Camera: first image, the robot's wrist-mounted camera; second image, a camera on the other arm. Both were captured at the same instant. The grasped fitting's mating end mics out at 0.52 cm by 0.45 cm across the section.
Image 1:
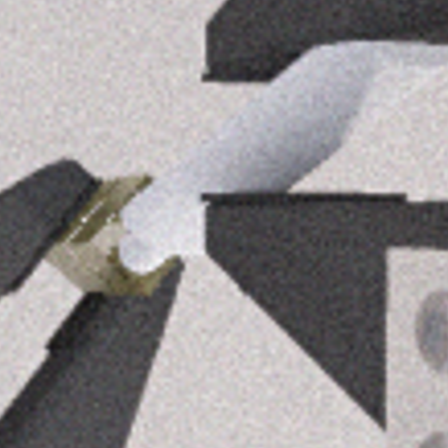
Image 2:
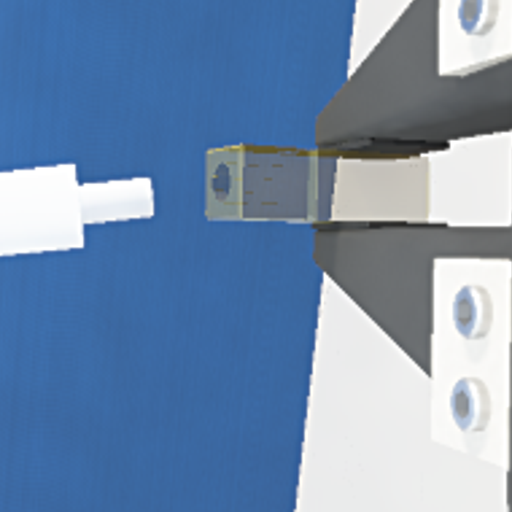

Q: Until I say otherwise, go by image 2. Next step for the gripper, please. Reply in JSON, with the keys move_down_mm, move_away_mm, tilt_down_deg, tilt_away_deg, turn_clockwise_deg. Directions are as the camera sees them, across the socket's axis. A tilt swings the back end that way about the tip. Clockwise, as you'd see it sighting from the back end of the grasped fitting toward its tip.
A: {"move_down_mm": -2.1, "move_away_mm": 4.9, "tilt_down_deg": -9, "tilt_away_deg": -16, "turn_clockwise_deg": 25}
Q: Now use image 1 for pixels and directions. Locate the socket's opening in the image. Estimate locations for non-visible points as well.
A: (148, 234)
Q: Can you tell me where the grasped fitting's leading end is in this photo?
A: (138, 252)
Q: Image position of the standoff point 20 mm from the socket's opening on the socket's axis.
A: (212, 231)
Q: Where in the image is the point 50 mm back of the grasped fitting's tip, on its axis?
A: (377, 58)
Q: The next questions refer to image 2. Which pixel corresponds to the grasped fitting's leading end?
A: (150, 197)
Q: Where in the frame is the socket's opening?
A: (221, 182)
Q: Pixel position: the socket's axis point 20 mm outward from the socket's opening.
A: (68, 175)
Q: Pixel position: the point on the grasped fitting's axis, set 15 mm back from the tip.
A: (22, 211)
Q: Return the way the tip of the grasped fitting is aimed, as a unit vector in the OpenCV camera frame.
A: [0.98, -0.12, 0.15]
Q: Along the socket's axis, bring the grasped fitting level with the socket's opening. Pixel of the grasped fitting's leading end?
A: (238, 200)
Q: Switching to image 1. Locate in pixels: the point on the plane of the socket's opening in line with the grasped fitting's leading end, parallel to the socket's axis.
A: (106, 253)
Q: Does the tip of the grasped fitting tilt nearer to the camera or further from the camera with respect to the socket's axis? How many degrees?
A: Nearer, 5°
